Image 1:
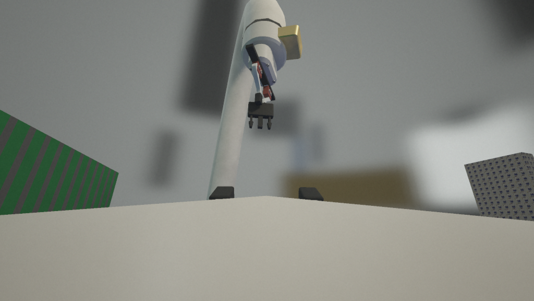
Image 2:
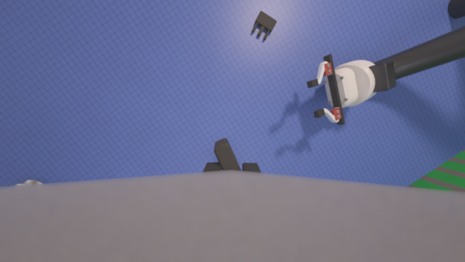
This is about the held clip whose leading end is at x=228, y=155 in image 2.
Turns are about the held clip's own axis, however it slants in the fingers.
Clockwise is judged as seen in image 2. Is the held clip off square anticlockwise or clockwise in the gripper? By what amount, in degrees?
anticlockwise, 24 degrees
